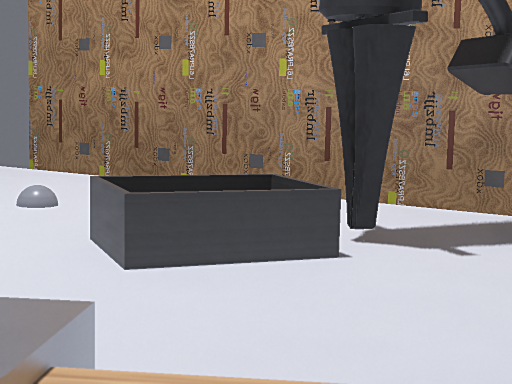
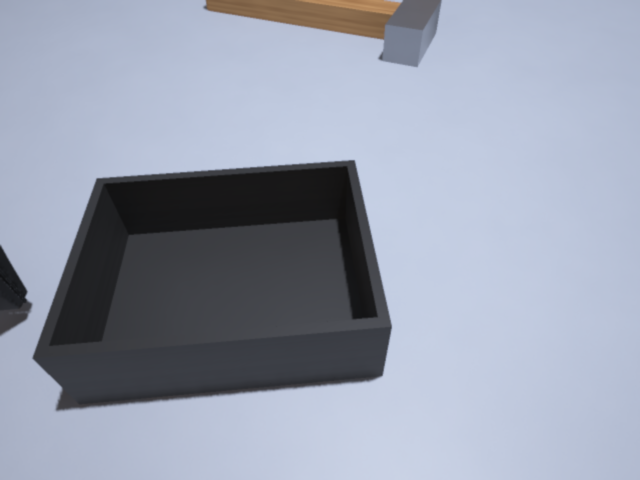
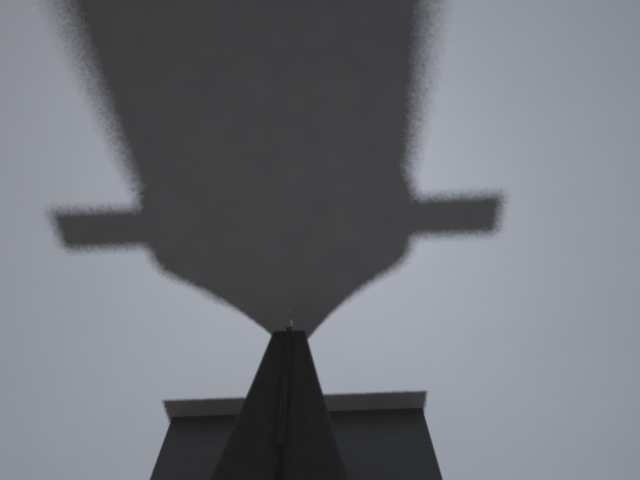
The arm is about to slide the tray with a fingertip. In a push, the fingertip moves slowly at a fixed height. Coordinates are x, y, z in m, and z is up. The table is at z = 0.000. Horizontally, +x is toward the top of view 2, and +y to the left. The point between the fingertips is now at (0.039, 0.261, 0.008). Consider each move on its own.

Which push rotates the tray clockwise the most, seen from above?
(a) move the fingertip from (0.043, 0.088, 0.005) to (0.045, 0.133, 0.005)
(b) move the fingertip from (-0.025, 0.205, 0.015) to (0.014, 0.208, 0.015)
(b)
